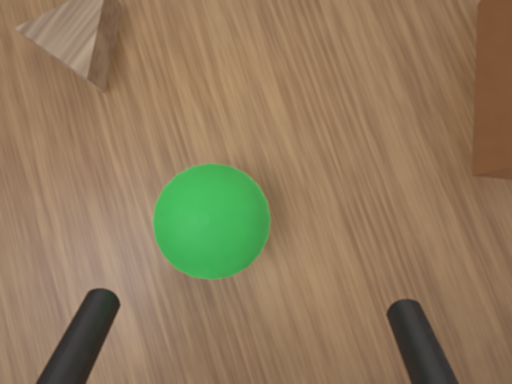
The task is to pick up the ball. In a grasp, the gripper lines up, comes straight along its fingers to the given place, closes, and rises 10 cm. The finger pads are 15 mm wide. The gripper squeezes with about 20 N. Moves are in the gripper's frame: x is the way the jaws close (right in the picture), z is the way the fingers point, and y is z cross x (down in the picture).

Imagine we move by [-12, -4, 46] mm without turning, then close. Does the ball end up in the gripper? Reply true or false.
true
